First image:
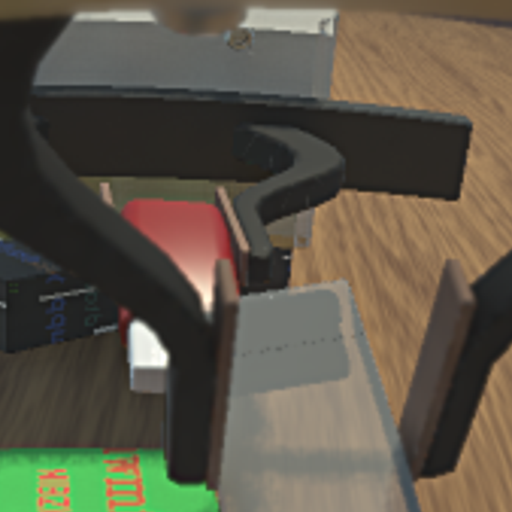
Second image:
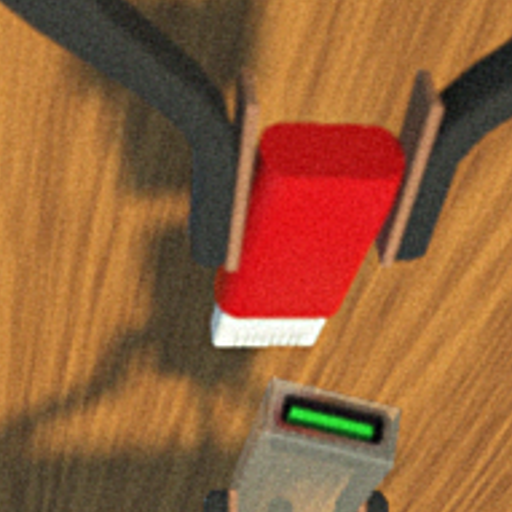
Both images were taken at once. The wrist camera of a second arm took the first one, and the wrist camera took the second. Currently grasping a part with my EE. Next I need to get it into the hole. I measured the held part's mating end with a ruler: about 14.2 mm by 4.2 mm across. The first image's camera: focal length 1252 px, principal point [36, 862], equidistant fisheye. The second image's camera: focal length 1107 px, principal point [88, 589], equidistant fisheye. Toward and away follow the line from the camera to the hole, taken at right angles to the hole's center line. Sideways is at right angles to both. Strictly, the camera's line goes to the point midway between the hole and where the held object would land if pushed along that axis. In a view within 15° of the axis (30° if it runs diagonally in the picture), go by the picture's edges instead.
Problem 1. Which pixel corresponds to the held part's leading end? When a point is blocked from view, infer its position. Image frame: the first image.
[187, 382]
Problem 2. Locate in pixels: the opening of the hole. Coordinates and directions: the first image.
[273, 319]
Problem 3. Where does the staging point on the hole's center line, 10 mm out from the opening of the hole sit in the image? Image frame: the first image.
[261, 275]
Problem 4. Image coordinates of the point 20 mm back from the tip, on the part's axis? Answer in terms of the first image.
[179, 298]
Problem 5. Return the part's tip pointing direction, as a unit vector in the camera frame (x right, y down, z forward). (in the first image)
[-0.03, 0.85, -0.53]
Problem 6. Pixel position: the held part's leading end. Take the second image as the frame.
[262, 332]
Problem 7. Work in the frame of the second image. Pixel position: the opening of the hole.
[333, 419]
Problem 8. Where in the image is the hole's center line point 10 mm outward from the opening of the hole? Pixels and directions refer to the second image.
[348, 391]
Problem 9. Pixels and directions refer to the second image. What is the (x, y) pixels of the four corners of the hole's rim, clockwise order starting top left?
[284, 392], [386, 416], [381, 447], [278, 422]
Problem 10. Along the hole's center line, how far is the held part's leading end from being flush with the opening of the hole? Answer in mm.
2.8 mm
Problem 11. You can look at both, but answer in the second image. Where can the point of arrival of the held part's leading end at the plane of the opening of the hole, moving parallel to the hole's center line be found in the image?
[260, 340]
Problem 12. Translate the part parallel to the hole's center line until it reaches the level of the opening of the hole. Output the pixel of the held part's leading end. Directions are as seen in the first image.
[189, 395]
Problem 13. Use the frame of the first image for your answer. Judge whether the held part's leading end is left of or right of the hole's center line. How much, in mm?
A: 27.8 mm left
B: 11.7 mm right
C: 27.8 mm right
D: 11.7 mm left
D
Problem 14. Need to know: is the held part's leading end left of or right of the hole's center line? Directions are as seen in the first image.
Left
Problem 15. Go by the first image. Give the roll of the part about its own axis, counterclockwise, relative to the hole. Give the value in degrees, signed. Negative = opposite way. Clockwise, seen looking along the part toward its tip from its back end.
16
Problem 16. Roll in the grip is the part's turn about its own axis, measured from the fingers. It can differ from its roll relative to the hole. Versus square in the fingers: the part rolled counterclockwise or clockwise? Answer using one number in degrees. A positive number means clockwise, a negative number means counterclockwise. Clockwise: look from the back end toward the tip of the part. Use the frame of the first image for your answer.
0
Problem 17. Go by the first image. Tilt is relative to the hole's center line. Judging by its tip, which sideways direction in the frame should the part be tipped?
Right
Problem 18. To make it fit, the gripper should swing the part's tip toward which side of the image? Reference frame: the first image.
Right
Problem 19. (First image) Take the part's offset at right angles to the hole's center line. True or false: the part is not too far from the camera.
False
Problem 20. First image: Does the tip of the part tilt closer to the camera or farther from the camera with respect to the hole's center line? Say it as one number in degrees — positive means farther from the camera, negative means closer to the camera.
-2
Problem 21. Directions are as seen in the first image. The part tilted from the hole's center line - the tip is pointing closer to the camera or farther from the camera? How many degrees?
2 degrees closer
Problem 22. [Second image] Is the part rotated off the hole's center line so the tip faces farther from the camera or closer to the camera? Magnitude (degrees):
2 degrees closer
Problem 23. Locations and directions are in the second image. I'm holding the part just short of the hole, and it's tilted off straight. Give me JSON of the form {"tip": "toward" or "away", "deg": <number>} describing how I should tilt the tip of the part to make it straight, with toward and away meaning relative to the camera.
{"tip": "away", "deg": 2}
